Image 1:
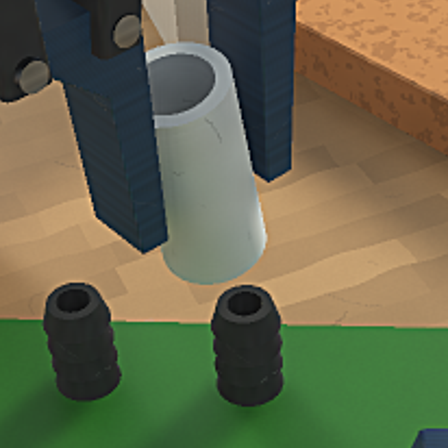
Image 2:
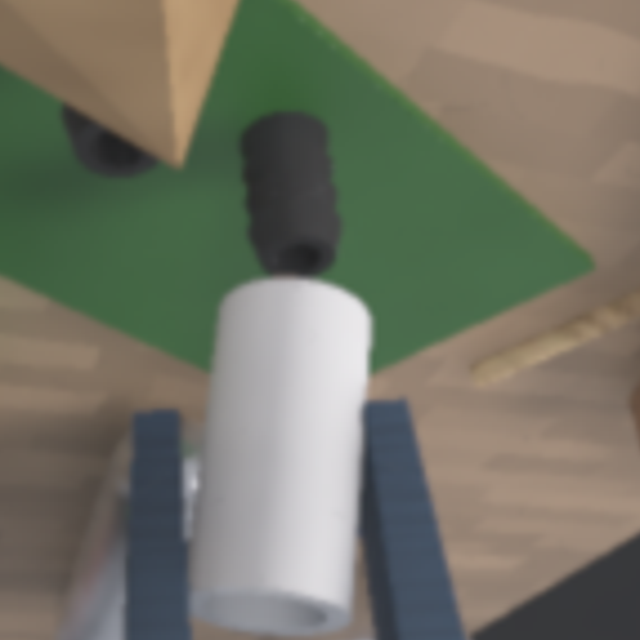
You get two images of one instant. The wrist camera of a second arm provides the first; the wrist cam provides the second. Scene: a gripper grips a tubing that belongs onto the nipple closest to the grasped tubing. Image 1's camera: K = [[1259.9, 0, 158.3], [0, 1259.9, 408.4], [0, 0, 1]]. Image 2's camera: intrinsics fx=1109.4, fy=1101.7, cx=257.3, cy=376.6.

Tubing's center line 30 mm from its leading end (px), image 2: (271, 547)
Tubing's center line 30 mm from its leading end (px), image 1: (181, 119)
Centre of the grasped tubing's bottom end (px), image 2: (294, 317)
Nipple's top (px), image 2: (298, 259)
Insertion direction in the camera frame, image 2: [-0.08, -0.87, 0.49]
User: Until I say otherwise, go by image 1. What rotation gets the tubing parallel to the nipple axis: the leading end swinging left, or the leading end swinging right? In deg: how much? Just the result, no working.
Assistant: Left, 6.4°
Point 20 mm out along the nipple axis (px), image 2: (314, 389)
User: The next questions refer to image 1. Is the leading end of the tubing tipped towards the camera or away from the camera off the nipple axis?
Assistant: Away
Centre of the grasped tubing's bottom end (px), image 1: (214, 244)
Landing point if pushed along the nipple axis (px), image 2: (285, 238)
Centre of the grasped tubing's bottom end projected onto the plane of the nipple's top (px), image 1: (218, 296)
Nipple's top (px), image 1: (244, 303)
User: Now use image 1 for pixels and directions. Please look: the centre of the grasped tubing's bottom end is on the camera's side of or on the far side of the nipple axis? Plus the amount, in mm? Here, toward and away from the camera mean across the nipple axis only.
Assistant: Far side, 3 mm
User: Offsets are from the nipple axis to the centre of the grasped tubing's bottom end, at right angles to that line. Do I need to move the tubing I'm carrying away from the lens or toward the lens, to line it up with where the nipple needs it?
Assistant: I need to move it toward the lens.
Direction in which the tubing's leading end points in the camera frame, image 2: [0.10, -0.89, 0.45]
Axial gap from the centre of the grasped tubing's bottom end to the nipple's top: 12 mm
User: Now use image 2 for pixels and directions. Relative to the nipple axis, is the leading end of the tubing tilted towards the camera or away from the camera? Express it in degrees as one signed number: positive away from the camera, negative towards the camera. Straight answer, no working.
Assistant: -1.3
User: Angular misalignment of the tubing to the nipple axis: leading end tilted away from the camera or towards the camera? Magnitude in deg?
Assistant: Towards, 1.3°
